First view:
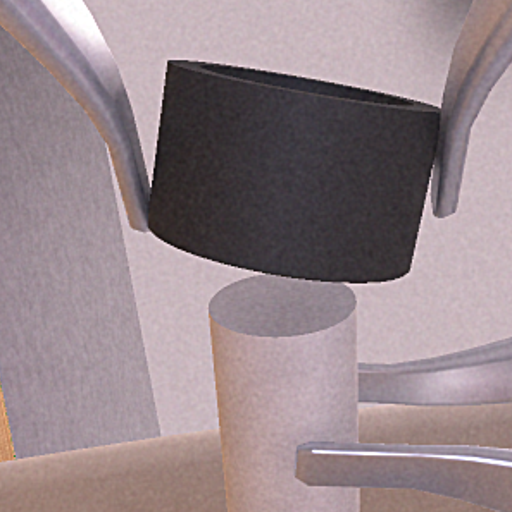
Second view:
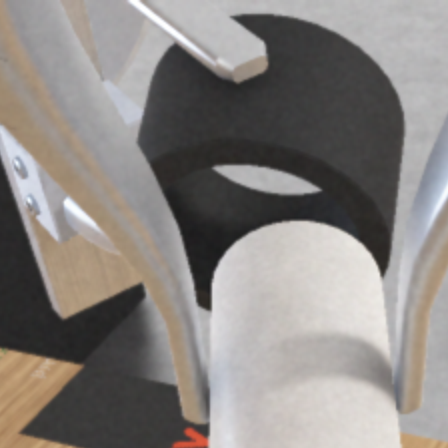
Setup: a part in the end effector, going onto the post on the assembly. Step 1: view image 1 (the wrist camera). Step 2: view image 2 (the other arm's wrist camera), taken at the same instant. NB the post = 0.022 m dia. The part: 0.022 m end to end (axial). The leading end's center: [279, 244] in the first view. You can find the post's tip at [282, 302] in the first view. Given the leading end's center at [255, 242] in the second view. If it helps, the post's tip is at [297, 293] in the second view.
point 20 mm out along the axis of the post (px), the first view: [275, 172]
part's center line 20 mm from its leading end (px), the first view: [304, 97]
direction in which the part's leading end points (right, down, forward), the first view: [-0.17, 0.93, 0.33]
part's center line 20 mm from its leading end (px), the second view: [275, 131]
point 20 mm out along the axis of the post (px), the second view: [292, 201]
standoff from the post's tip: 11.4 mm
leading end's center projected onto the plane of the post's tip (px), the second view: [257, 296]
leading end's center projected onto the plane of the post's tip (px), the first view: [283, 318]
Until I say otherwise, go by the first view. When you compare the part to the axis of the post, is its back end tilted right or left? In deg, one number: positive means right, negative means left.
+13
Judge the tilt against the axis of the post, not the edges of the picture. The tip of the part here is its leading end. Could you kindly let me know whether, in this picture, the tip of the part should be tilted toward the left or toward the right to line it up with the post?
The tip should be tilted toward the right.
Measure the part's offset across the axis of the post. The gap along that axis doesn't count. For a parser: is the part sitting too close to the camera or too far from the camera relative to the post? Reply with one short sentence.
It is too close to the camera.
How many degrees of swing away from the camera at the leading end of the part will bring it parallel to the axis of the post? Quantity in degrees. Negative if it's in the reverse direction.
+10
